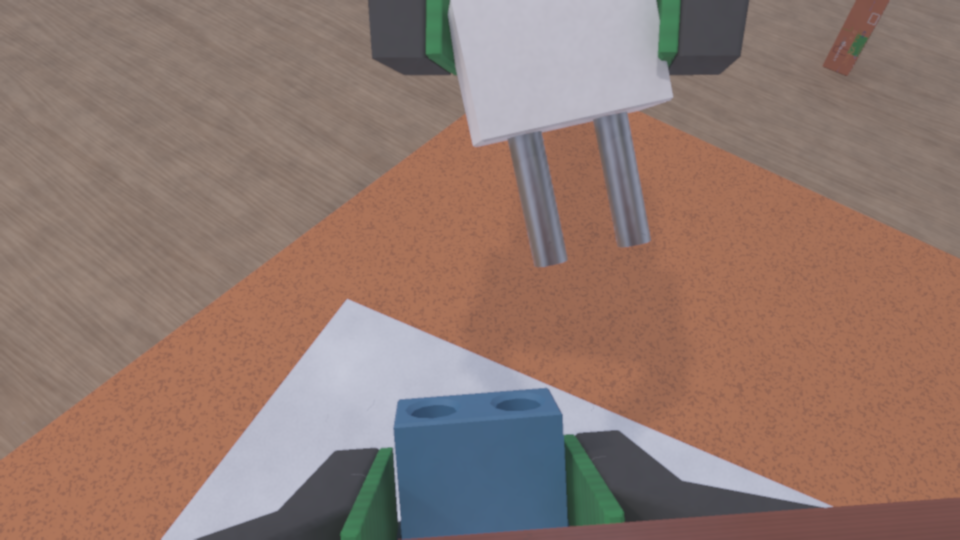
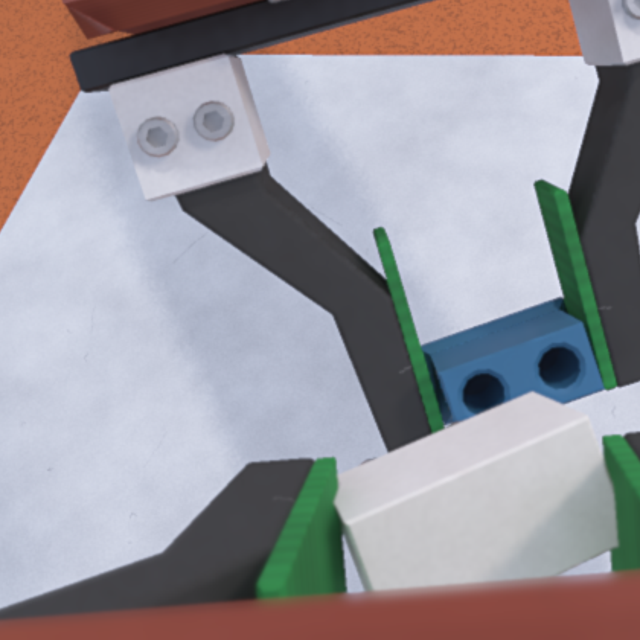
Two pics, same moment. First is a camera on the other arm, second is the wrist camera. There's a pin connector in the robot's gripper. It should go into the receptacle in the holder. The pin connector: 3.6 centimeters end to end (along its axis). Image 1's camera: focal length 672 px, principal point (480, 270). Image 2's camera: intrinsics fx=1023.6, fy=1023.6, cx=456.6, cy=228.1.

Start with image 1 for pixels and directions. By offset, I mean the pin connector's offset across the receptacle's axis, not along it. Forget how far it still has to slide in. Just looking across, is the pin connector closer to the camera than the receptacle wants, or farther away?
farther away
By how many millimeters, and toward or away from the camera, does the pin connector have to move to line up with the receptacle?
3 mm toward the camera.
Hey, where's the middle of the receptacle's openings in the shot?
(475, 404)
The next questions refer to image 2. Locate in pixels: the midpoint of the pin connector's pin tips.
(417, 457)
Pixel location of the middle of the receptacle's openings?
(522, 382)
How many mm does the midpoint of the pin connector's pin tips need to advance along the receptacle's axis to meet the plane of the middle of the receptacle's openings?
20 mm
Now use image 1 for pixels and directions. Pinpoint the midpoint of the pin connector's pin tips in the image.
(592, 253)
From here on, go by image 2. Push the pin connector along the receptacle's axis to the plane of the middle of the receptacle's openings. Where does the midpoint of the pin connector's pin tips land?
(410, 423)
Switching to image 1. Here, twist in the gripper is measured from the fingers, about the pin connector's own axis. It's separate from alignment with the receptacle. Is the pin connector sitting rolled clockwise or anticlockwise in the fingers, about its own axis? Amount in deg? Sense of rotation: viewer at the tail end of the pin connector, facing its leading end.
16° anticlockwise
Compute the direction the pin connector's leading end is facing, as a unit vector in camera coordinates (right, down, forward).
[0.22, 0.96, 0.15]
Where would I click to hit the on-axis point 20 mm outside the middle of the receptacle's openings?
(467, 265)
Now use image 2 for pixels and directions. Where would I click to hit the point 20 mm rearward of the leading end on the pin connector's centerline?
(454, 493)
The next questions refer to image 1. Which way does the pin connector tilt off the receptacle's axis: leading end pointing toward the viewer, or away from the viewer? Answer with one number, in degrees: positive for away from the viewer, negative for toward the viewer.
1
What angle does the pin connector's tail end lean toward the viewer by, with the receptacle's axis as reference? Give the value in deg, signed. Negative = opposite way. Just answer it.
1
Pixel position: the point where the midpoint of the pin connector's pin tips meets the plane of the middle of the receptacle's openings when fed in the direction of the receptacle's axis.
(597, 394)
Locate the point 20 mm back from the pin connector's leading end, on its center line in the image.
(564, 109)
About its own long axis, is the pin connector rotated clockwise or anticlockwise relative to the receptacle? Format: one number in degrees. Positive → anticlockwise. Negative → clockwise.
1
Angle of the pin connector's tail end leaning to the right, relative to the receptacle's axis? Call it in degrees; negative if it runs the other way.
-9
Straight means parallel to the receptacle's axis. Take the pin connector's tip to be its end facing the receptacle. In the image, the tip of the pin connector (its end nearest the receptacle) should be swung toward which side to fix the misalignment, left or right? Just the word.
left
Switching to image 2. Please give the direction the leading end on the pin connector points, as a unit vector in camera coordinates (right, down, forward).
[-0.24, 0.02, 0.97]
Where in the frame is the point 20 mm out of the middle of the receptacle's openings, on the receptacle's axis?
(545, 408)
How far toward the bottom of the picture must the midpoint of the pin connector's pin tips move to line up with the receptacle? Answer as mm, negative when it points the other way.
-6
